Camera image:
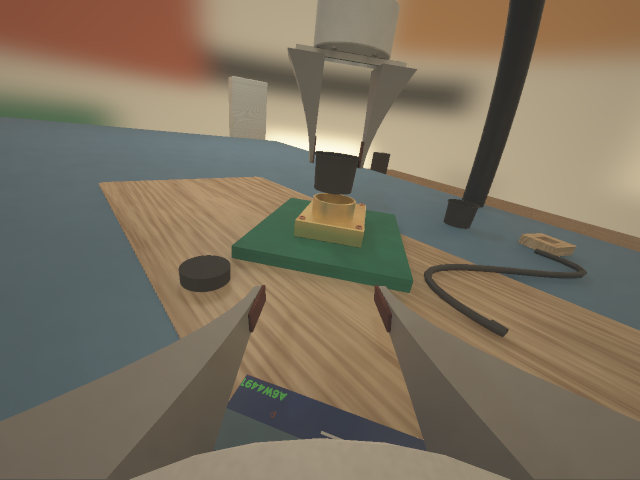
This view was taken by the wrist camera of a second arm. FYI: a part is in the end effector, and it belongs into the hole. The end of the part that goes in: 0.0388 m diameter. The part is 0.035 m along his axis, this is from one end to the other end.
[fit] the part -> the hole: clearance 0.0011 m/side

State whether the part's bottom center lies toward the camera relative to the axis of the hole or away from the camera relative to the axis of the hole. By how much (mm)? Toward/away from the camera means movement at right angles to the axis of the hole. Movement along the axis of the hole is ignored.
Unclear from this view: probably between 12.0 mm toward and 6.0 mm away. I'd look again from closer, or from another side.
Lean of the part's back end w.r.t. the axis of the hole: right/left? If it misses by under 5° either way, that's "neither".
neither
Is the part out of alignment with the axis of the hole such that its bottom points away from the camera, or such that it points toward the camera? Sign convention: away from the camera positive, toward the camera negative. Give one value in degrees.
0
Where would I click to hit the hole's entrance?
[334, 198]
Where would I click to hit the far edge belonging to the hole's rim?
[335, 194]
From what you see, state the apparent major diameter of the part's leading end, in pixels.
37 px
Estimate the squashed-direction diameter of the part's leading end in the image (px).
8 px
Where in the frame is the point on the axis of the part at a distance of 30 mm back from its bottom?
[336, 159]
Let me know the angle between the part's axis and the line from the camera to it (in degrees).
78°
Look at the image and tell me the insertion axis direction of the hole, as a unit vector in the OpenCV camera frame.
[-0.12, 0.91, 0.40]
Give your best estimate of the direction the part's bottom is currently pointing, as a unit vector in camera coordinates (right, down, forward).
[-0.12, 0.91, 0.39]
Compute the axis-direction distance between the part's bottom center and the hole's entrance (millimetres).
8.9 mm
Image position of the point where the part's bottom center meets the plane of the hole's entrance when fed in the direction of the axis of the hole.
[331, 198]
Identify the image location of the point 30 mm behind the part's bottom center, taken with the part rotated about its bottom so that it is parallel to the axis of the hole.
[336, 159]
